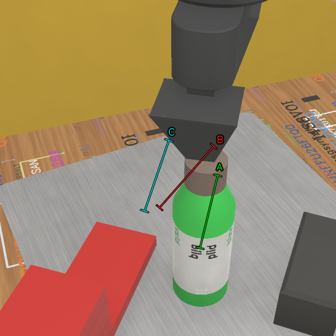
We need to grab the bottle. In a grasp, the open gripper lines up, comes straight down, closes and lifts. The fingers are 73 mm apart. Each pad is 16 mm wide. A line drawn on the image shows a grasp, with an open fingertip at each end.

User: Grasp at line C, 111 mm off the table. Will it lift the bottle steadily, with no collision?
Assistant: No
